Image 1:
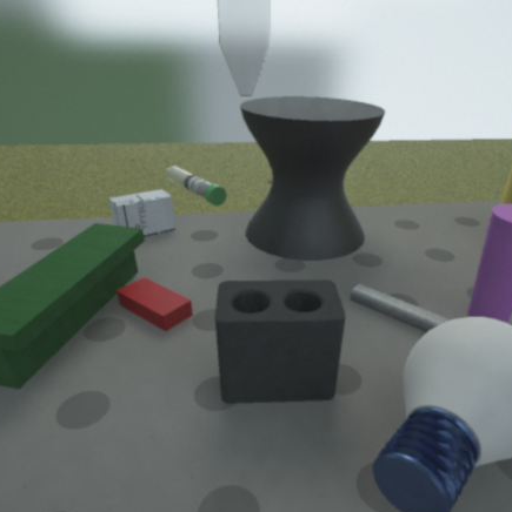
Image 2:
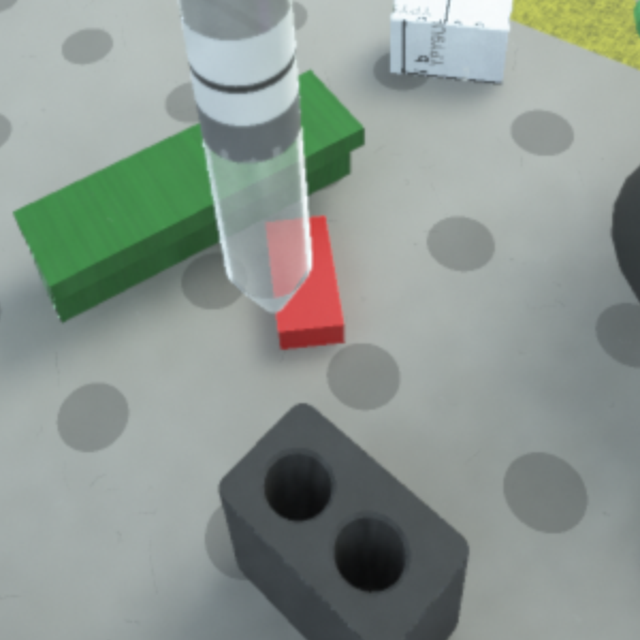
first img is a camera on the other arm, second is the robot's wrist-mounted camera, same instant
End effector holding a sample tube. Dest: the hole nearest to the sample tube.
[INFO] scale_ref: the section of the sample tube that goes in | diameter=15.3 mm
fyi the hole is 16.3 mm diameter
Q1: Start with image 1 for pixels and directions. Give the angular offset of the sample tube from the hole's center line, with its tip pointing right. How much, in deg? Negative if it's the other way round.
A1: 0
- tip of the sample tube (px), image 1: [245, 95]
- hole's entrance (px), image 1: [250, 301]
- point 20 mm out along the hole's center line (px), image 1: [249, 259]
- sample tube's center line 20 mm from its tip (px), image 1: [244, 19]
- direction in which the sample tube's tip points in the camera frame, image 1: [-0.03, 0.83, 0.56]
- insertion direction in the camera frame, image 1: [-0.03, 0.83, 0.56]
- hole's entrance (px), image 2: [297, 484]
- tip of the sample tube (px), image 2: [273, 303]
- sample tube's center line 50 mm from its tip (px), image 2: [251, 125]
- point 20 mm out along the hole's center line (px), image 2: [292, 447]
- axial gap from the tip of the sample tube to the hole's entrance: 7.86 cm
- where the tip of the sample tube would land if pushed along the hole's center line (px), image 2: [297, 483]
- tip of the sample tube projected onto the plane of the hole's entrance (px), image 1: [250, 300]
